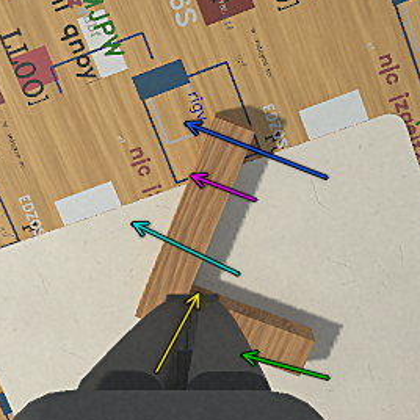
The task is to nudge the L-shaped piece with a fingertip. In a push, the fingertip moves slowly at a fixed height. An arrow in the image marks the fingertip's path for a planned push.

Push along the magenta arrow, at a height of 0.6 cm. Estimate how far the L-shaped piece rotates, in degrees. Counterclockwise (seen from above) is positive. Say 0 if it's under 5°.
22

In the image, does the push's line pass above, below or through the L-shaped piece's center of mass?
Above it

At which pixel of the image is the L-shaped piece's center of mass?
[213, 264]

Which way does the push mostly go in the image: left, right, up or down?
left

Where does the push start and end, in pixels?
From [254, 199] to [192, 175]
